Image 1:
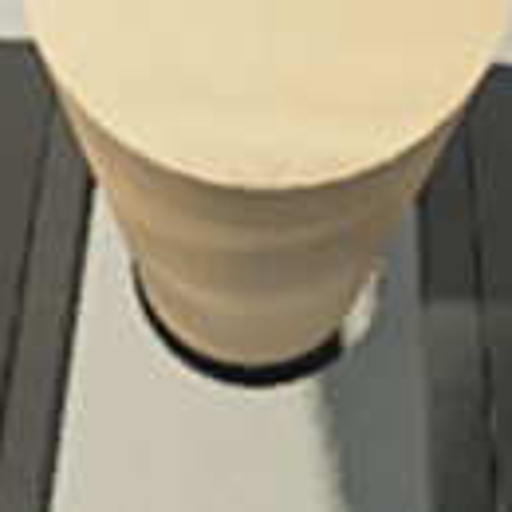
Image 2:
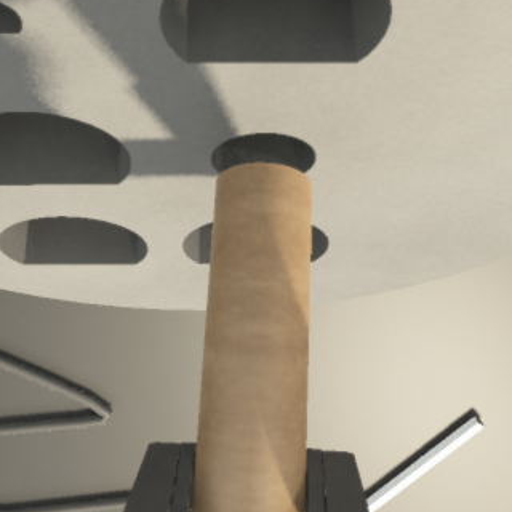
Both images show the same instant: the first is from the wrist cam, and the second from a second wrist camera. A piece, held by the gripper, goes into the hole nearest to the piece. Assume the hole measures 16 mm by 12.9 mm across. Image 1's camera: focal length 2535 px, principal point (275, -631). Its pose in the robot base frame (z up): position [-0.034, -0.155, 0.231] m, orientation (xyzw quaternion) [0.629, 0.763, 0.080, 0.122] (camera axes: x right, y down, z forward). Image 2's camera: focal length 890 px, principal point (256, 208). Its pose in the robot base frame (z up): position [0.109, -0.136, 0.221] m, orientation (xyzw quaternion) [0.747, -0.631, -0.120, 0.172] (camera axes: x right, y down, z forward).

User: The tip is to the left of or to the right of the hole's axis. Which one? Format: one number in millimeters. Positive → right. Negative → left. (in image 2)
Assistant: 0
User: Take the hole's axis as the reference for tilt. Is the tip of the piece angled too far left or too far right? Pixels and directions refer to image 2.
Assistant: Too far right
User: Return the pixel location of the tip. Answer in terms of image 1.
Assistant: (254, 236)
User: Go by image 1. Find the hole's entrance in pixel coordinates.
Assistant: (257, 251)
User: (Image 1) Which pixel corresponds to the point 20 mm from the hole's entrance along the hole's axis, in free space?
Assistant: (235, 216)
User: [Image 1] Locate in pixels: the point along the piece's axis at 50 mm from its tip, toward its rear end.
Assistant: (259, 119)
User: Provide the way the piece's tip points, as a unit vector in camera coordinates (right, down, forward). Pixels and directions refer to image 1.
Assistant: [-0.01, 0.41, 0.91]
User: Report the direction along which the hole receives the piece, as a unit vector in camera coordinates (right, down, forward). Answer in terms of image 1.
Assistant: [0.05, 0.41, 0.91]
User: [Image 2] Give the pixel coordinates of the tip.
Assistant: (264, 185)
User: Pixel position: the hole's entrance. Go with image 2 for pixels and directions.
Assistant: (263, 159)
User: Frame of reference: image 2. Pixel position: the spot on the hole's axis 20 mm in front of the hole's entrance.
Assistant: (266, 283)
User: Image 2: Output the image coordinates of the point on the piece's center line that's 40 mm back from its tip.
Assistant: (250, 459)
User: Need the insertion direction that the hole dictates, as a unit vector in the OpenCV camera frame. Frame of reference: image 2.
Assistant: [-0.02, -0.90, 0.43]
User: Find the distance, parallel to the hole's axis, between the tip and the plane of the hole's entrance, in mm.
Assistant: 4 mm
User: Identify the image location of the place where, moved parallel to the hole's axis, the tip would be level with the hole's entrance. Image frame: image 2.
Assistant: (263, 161)
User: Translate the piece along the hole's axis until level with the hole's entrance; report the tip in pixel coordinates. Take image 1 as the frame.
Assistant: (258, 242)
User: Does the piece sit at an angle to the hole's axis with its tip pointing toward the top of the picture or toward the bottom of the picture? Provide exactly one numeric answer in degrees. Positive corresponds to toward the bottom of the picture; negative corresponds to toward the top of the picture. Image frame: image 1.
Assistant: 0.0
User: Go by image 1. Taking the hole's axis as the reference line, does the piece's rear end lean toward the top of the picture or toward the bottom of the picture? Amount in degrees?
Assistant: 0.0°
